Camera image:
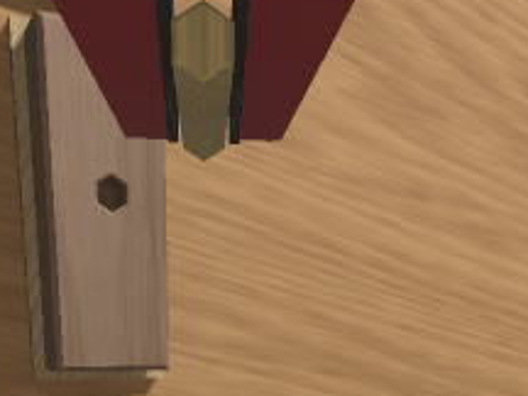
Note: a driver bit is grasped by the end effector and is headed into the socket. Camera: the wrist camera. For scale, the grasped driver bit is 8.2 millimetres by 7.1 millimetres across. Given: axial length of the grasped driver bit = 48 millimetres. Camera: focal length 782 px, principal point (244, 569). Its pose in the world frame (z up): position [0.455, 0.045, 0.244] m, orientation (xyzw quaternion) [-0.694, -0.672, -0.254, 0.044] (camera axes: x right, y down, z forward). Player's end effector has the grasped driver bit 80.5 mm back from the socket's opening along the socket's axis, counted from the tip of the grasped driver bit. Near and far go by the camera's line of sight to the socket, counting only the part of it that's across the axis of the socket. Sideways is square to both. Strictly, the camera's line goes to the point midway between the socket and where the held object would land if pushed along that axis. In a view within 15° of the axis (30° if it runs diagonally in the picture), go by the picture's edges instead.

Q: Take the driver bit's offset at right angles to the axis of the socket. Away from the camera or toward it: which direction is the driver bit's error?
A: Toward the camera.
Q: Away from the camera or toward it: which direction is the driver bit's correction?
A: Away from the camera.
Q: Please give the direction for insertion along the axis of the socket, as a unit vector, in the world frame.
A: [0.00, 0.00, -1.00]
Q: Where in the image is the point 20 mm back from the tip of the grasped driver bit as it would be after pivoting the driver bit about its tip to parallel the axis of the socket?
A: (252, 109)
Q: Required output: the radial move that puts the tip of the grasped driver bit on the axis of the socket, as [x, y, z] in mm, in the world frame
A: [-1.4, 5.5, 0.0]
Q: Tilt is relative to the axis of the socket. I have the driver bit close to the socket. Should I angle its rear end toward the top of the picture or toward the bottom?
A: Bottom
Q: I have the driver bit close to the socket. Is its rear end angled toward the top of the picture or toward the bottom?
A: Top
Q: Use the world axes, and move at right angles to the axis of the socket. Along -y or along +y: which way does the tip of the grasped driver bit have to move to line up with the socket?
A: +y
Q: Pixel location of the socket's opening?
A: (111, 193)
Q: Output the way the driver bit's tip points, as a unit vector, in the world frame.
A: [-0.01, 0.37, -0.93]
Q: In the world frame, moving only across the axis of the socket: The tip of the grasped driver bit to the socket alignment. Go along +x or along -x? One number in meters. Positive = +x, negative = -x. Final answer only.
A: -0.0014
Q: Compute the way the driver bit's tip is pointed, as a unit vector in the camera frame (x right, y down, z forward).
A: [-0.05, -0.30, 0.95]
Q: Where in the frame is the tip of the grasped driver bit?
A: (203, 135)
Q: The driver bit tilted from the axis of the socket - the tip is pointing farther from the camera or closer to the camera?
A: farther
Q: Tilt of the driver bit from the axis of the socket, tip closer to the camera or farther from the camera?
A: farther
